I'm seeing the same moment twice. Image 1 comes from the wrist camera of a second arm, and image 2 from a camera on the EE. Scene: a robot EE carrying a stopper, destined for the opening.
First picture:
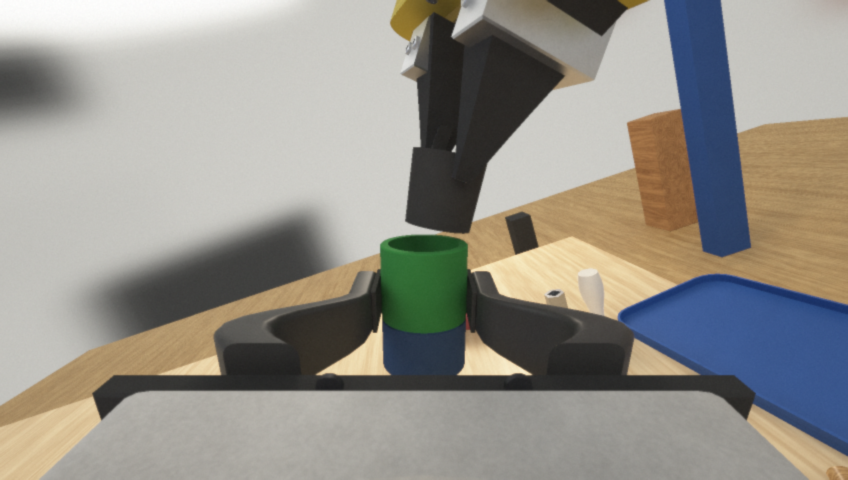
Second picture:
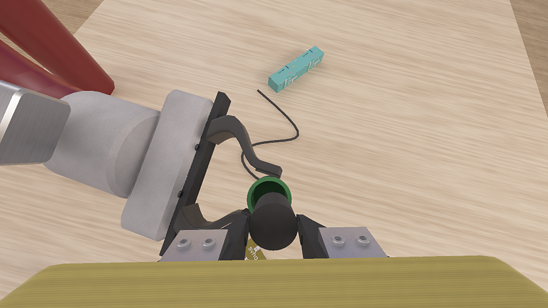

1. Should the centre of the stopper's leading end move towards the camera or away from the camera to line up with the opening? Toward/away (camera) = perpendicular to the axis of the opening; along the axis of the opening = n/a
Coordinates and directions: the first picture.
Towards

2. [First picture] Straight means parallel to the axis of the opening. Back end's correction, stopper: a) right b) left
b

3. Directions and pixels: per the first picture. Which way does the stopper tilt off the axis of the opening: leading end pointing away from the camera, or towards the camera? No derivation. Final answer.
Towards

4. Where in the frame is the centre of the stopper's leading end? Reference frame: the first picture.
[437, 226]

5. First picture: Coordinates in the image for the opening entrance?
[424, 243]

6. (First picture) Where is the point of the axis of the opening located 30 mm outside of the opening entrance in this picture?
[424, 148]

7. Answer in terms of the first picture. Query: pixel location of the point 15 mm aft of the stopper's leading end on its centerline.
[445, 181]

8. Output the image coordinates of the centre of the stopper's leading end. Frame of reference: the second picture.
[273, 209]

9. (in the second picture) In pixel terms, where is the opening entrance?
[269, 199]

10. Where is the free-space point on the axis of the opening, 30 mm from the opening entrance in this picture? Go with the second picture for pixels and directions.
[268, 207]

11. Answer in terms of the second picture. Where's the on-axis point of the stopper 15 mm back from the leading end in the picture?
[273, 219]

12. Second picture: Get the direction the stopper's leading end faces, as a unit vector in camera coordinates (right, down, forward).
[-0.01, -0.10, 0.99]

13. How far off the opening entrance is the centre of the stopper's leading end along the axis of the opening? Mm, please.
5 mm

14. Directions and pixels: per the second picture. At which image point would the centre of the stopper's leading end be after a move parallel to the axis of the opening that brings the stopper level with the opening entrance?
[273, 208]

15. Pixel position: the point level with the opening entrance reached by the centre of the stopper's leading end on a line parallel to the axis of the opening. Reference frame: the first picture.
[437, 240]

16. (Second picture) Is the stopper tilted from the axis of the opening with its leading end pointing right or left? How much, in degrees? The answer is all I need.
0°

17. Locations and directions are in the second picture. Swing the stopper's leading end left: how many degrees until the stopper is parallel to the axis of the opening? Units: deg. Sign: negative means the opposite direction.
0
